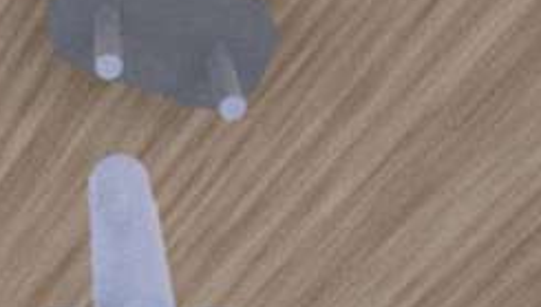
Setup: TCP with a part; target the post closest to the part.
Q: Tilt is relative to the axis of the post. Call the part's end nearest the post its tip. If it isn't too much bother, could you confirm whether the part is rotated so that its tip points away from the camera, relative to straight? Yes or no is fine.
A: Yes
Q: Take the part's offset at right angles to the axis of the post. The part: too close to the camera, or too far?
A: Too close
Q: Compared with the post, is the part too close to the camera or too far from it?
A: Too close
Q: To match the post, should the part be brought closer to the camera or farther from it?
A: Farther
